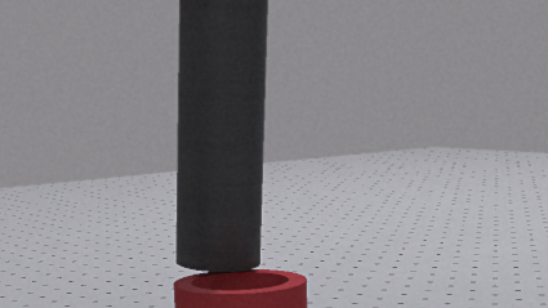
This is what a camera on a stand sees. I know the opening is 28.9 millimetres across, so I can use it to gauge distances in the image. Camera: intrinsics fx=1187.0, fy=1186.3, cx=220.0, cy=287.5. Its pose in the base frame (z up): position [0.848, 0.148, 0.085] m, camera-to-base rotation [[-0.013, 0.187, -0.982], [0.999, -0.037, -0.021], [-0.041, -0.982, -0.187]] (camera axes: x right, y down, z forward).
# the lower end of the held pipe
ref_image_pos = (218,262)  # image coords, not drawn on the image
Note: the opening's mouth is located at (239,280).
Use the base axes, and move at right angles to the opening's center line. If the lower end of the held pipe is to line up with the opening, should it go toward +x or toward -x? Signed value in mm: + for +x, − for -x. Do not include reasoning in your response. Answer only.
20.2

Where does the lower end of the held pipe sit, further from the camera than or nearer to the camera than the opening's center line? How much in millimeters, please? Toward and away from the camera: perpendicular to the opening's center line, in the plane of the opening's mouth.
20.3 mm further

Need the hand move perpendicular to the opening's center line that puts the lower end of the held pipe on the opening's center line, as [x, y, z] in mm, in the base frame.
[20.2, 6.7, 0.0]

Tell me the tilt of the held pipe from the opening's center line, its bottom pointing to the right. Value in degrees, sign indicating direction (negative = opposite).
-3.6

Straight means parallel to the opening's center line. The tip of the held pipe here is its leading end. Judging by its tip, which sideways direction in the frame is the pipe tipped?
Left

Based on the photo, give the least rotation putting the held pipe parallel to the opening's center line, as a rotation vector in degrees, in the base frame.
[4, -3, 0]

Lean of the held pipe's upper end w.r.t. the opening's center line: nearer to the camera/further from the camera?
nearer

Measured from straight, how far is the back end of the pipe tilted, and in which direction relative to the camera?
3.1°, toward the camera
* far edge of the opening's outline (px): (239,272)
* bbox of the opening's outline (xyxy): [191, 272, 288, 290]
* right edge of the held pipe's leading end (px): (260,263)
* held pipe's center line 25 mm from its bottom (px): (219,182)
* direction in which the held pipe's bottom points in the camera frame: [-0.02, 0.97, 0.24]
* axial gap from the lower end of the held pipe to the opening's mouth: 2.4 mm
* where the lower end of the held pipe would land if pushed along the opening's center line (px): (218,269)
